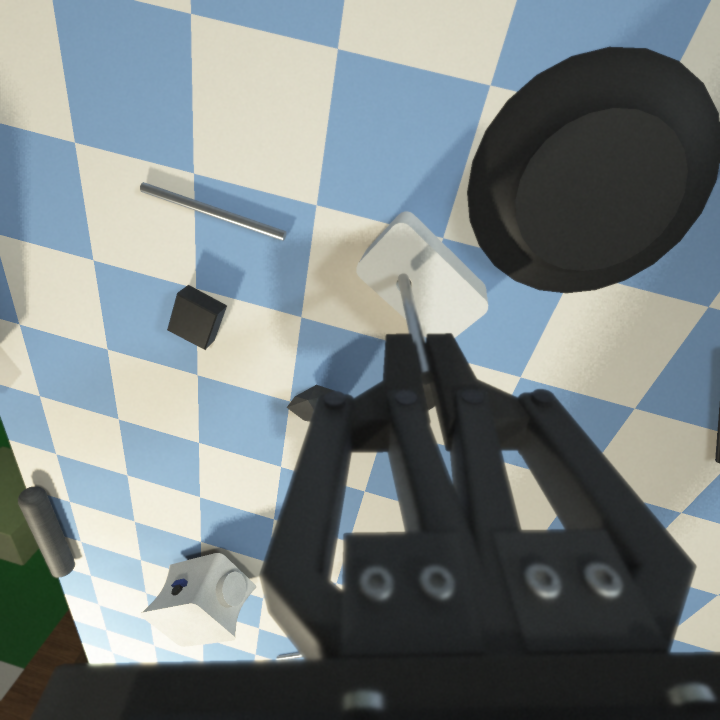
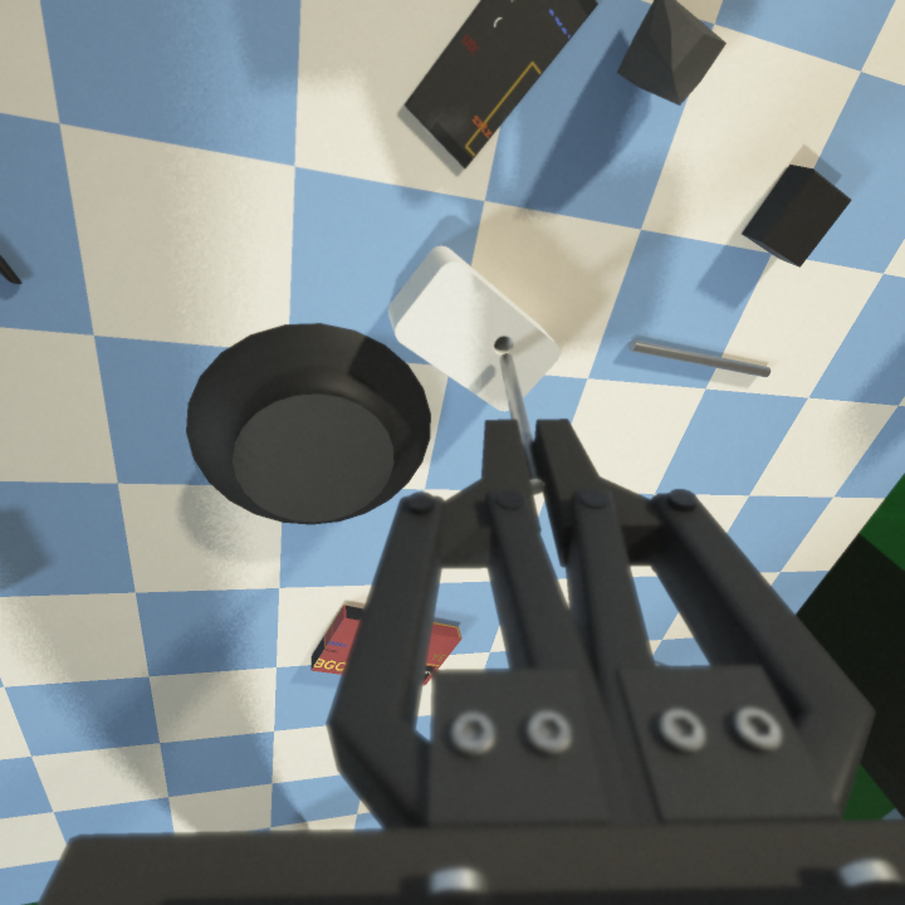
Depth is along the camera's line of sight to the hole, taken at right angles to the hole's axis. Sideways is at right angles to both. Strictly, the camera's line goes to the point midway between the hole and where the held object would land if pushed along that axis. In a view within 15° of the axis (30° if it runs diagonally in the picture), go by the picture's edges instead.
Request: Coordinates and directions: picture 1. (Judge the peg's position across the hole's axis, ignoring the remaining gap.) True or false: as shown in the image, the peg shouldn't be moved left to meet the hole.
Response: True
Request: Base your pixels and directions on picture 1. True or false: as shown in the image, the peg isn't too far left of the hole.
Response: False
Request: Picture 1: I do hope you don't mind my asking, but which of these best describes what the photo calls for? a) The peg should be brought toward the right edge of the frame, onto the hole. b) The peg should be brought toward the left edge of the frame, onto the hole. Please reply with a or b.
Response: a
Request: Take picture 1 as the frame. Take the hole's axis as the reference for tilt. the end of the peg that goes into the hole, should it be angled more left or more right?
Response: right
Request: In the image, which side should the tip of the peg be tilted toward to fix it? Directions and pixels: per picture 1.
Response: Right
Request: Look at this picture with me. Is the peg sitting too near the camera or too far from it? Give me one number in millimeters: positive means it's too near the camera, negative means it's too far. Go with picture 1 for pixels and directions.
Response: +3 mm
